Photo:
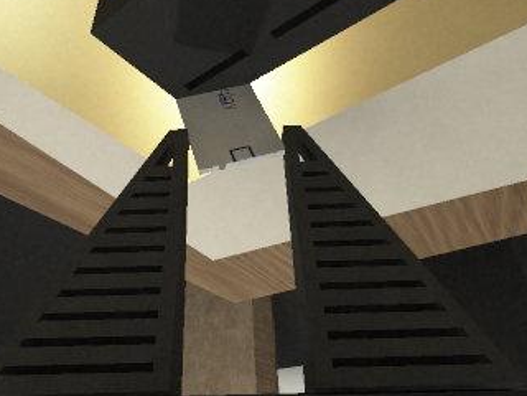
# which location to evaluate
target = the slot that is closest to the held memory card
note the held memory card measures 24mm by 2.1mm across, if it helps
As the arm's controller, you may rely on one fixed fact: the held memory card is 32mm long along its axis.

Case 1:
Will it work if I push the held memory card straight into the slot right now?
Not yet. Swing the held memory card's rear end 15° left and 11° away from the camera, pivoting on its leading end. Roll it 36° counterclockwise, as seen from its rear end. Then push it straight in.
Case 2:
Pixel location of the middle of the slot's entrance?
[214, 71]
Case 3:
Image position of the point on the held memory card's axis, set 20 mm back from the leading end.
[231, 133]
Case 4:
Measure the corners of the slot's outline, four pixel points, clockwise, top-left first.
[183, 85], [242, 48], [249, 55], [189, 91]
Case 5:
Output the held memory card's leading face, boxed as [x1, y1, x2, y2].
[175, 83, 250, 104]
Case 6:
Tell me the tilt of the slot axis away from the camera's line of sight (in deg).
43
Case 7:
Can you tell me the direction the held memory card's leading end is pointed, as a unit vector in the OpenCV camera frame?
[-0.27, -0.67, 0.69]
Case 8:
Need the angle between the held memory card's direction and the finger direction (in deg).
18
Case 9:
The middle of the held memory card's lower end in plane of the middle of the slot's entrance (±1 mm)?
no
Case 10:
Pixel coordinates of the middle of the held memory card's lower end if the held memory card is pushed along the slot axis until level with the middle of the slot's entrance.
[213, 71]
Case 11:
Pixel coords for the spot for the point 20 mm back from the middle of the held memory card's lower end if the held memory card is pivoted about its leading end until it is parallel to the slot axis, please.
[213, 144]
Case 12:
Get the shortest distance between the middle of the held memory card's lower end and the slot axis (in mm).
1
